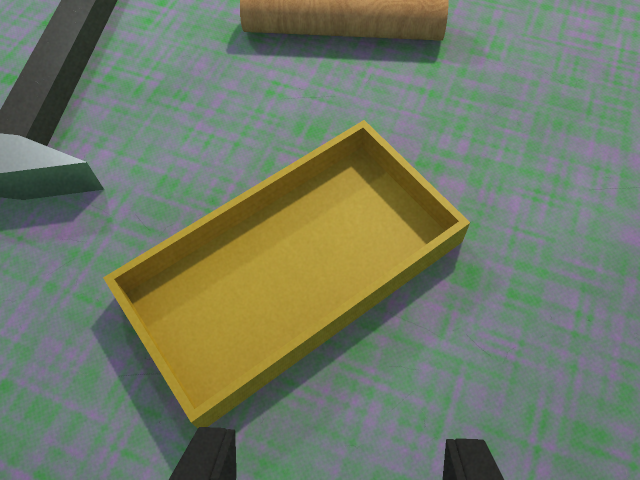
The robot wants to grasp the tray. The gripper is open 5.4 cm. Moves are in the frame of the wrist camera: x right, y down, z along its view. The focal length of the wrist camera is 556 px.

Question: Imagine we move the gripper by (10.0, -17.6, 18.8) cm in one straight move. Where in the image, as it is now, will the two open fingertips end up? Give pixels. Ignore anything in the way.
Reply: (450, 40) and (541, 41)

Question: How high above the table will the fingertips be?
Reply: 2.7 cm

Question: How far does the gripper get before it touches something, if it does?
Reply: All the way
